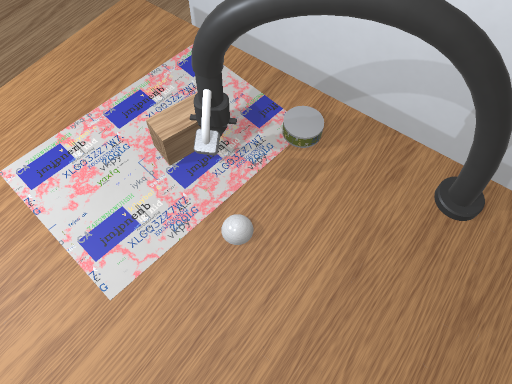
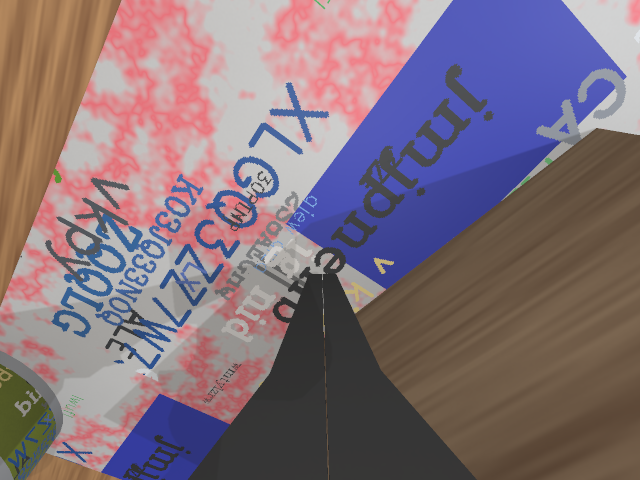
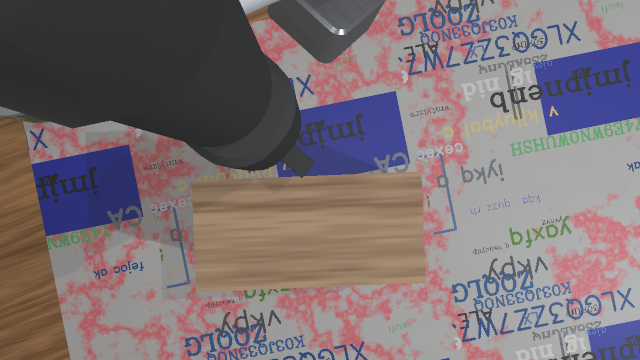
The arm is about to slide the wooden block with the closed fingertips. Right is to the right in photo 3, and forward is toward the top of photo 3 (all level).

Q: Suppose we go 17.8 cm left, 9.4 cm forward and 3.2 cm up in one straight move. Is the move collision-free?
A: Yes.
